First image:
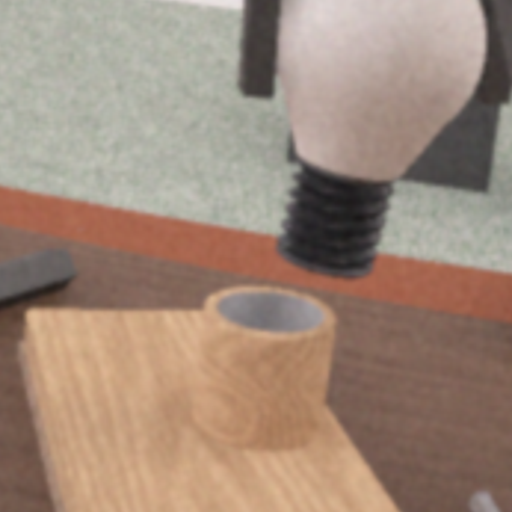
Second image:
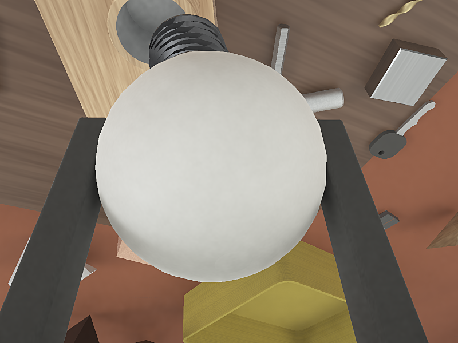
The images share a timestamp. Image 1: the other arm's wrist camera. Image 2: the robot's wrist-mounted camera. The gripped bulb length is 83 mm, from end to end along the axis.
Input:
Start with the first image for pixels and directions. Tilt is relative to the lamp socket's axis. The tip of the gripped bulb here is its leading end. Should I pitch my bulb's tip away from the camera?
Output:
Yes.
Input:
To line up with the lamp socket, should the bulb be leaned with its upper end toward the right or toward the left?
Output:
Its upper end should be leaned toward the left.
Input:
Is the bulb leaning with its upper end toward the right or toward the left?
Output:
Its upper end is leaning toward the right.
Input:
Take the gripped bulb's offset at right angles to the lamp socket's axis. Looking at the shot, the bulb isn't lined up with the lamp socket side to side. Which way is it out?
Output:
Right
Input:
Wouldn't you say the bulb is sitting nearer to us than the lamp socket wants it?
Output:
No
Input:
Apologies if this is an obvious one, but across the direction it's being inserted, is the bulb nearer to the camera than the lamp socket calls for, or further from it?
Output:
further
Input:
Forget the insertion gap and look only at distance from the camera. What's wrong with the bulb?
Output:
Too far from the camera.
